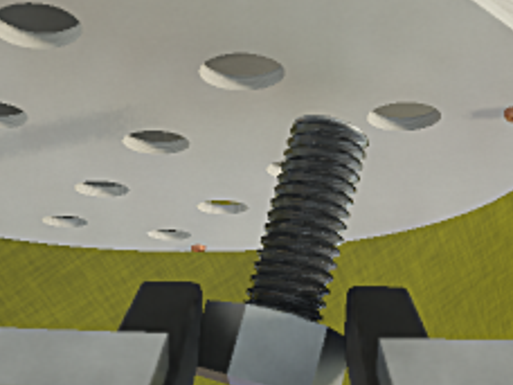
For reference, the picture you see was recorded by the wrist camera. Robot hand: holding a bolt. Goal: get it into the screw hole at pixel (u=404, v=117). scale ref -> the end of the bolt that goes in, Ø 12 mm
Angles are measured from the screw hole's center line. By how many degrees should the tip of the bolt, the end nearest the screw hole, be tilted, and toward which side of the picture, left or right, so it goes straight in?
15° to the left
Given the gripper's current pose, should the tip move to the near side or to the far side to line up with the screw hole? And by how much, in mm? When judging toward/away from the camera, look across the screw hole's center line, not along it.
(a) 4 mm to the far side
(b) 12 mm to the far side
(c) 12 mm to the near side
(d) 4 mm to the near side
b
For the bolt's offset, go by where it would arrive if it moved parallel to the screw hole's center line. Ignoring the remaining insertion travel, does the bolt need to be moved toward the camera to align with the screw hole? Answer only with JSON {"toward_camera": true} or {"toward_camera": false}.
{"toward_camera": false}
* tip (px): (331, 130)
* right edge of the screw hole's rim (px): (441, 116)
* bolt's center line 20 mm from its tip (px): (297, 257)
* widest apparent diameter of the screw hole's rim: 74 px
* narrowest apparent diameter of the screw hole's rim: 28 px
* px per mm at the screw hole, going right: 5.9
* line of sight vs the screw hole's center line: 67°
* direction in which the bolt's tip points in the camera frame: [0.26, -0.96, 0.13]
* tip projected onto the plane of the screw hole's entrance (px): (330, 88)
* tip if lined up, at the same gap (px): (406, 156)
